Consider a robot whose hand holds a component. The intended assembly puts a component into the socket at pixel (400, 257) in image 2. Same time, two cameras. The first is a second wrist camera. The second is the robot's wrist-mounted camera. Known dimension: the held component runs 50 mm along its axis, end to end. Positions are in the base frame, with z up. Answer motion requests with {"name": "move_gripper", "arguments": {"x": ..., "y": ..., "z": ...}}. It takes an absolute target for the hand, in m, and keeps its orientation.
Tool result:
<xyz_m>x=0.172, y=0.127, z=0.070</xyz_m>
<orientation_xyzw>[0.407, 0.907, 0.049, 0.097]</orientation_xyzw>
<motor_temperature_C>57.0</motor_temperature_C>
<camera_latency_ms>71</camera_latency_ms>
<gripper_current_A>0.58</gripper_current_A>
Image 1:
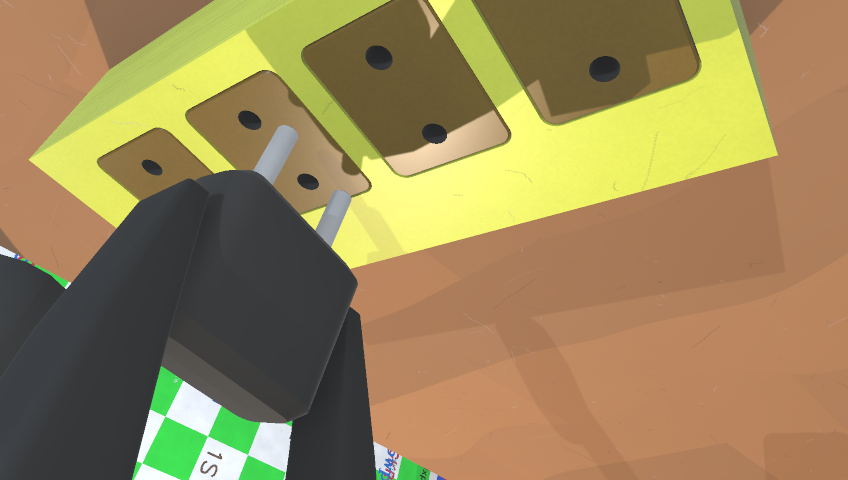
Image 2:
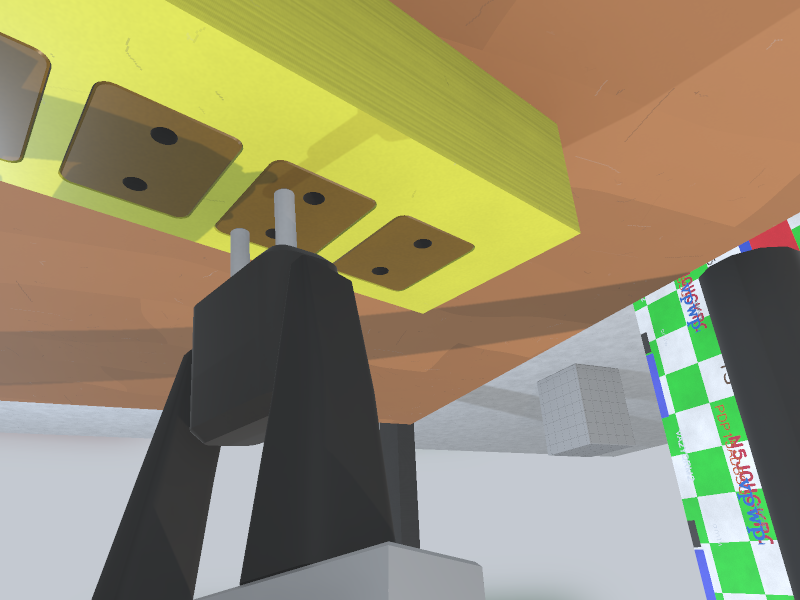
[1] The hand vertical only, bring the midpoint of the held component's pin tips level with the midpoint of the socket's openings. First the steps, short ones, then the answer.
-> Now at x=0.172, y=0.127, z=0.070
Move by x=0.000, y=0.000, z=-0.005
x: 0.172 + 0.000 = 0.172
y: 0.127 + 0.000 = 0.127
z: 0.070 - 0.005 = 0.065
Final answer: {"name": "move_gripper", "arguments": {"x": 0.172, "y": 0.127, "z": 0.065}}
